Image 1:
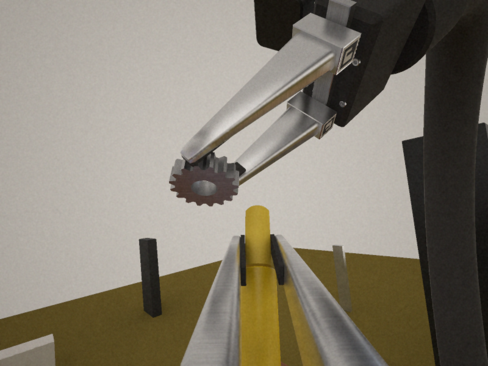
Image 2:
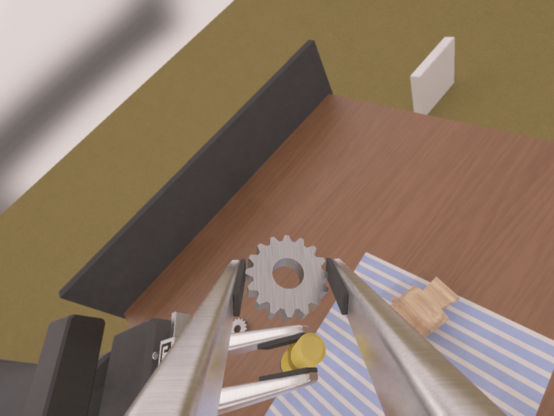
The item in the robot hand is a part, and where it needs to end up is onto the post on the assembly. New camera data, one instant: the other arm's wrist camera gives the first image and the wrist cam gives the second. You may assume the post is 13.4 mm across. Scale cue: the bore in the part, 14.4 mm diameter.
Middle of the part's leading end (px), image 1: (204, 188)
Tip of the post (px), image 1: (257, 209)
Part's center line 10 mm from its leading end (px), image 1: (206, 174)
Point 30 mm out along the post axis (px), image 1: (256, 166)
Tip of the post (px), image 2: (311, 348)
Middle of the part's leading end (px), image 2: (284, 280)
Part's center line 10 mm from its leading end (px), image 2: (288, 273)
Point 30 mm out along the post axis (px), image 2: (324, 337)
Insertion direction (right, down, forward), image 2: [-0.05, 0.53, 0.85]
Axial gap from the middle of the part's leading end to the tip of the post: 7.7 mm
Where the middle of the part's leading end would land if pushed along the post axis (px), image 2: (283, 285)
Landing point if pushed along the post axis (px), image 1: (202, 200)
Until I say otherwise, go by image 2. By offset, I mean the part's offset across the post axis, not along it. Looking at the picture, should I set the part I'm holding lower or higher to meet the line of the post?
lower
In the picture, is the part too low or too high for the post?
It's too high in the picture.
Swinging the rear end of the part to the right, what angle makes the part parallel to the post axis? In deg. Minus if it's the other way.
-4
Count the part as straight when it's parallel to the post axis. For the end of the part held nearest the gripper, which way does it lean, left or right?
right
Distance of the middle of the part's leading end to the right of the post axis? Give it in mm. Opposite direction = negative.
-12.4
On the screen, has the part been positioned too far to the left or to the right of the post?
It has been positioned too far to the left.
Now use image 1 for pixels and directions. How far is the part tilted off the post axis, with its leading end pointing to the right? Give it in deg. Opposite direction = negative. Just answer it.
0
